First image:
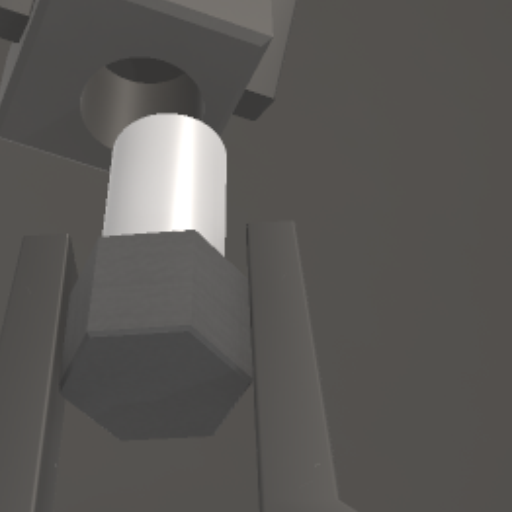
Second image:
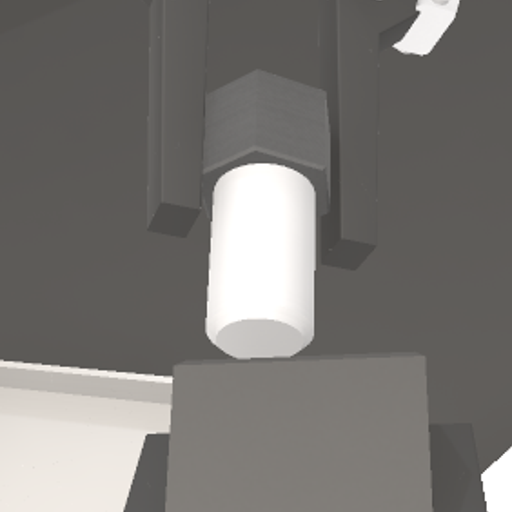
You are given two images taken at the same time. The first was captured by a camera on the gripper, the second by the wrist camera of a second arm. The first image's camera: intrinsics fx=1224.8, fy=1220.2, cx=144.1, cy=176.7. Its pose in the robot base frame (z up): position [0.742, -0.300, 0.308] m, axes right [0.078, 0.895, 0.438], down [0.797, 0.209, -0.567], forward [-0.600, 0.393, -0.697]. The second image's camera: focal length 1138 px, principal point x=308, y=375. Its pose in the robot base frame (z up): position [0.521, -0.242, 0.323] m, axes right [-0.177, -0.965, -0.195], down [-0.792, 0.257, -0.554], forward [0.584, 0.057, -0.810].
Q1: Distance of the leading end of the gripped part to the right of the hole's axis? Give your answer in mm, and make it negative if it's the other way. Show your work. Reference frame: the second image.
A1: Tip at x=259, y=340, hole at x=287, y=408
Gap along the axis ≈ 10.8 mm
Pushed straight in, it lands at x=258, y=404
Its miss has a component of 29.5 px to the left
Scale that way ≈ 6.61 px/mm
Offset = 29.5 / 6.61 = 4.5 mm
=> -4.5
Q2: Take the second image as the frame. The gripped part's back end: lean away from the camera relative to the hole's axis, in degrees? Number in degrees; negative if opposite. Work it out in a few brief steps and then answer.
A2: Tip at x=259, y=340
30 mm back along its center line: x=264, y=184
If it were straight, that would be at x=263, y=180
The difference has a component of 3.7 px further from the camera
At about 3.52 px/mm, that's 3.7 / 3.52 = 1.1 mm
Its back end leans asin(1.1 / 30) = 2° that way, so its tip points nearer to the camera
=> +2
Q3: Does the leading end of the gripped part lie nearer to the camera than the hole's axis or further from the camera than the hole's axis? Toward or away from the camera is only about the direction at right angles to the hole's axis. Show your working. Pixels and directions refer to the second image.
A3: The second image: tip at x=259, y=340, hole at x=287, y=408
The first image: tip at x=169, y=150, hole at x=141, y=108
Let g be the gap along the axis, d the offset away from the second image's camera, and s the offset to the right in the second image
s ≈ -4.5 mm
In the second image it looks 10.5 mm out along the axis: 0.91 g - 0.41 d - 0.01 s = 10.5
In the first image it looks 5.9 mm out along the axis: 0.6 g + 0.79 d - 0.13 s = 5.9
Solving: g = 10.8 mm, d = -1.5 mm
=> Nearer
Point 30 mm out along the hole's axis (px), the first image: x=131, y=239
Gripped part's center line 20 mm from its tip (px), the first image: x=163, y=245
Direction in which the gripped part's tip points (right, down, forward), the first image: [0.06, -0.67, 0.74]
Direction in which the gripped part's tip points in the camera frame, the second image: [-0.01, 0.88, -0.47]
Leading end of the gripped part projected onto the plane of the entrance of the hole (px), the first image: x=172, y=107
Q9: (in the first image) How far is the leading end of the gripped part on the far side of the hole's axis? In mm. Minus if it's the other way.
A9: -0.6
